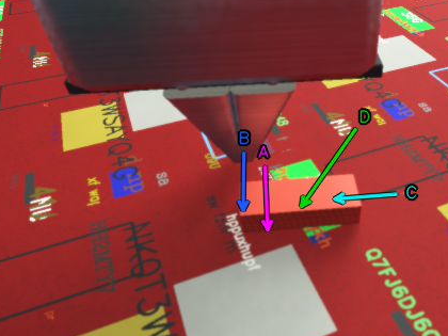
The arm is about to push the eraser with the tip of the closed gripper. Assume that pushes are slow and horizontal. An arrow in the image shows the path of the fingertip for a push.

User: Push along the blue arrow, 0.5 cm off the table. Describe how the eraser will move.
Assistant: It slides, and turns counterclockwise by about 35° (seen from above).
